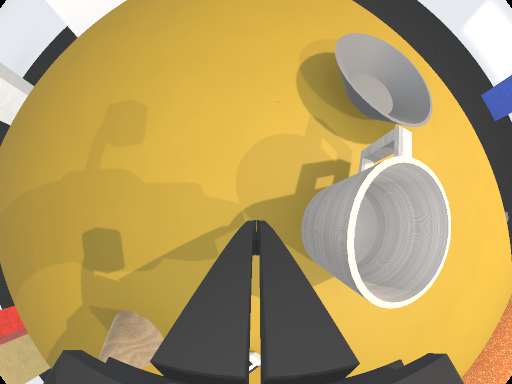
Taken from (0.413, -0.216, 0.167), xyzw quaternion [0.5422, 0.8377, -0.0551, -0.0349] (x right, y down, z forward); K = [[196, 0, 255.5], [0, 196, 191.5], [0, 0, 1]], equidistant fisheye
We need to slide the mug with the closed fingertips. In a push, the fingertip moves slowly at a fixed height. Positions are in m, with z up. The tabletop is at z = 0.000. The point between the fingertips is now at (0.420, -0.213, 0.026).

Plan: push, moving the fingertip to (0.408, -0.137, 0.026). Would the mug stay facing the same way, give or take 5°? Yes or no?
No
